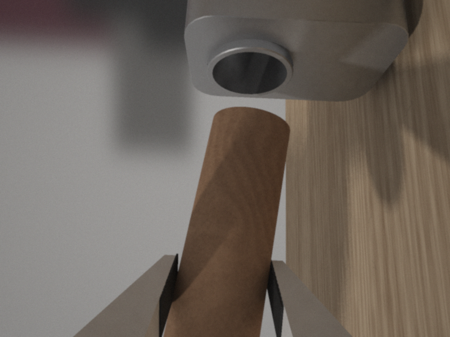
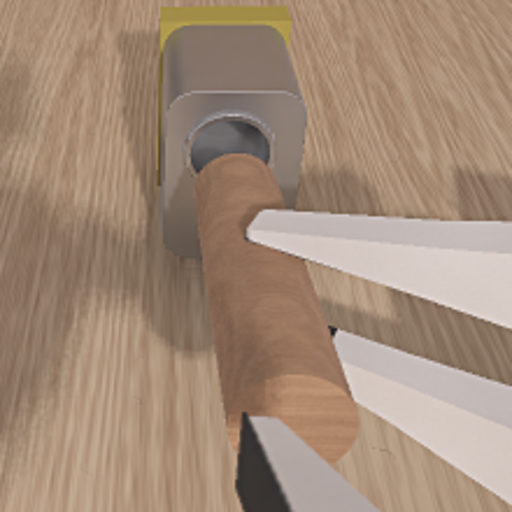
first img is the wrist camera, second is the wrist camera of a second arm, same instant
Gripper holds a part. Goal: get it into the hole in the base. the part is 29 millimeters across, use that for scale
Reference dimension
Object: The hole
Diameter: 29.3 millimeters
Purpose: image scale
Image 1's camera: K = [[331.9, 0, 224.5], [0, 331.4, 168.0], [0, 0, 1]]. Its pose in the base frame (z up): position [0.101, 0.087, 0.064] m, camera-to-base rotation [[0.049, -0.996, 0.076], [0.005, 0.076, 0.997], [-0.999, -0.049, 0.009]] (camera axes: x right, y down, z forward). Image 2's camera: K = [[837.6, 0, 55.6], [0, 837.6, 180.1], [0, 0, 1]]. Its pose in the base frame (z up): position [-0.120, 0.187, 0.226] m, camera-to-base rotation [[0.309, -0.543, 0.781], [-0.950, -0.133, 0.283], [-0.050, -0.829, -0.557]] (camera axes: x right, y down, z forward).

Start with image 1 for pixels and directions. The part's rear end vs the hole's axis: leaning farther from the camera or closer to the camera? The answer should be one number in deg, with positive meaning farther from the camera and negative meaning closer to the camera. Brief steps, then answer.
If it were straight, the part would be seen about 65° from end-on
It's seen about 64° from end-on
Its rear end leans 65 - 64 = 1° closer to the camera, so its tip points farther from the camera
=> -1
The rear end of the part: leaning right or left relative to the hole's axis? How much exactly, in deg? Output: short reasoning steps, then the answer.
Tip at (251, 126)
50 mm back along its center line: (225, 262)
If it were straight, that would be at (247, 265)
The difference has a component of 21.6 px left
At about 3.04 px/mm, that's 21.6 / 3.04 = 7.1 mm
Its rear end leans asin(7.1 / 50) = 8° that way, so its tip points right
=> Left, 8°
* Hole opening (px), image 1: (249, 75)
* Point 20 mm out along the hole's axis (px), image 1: (247, 121)
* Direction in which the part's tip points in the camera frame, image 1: [0.19, -0.93, 0.30]
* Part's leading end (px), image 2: (235, 191)
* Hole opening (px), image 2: (230, 154)
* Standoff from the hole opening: 22.0 mm
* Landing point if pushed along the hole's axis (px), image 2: (230, 157)
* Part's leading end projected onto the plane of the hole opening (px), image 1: (252, 75)
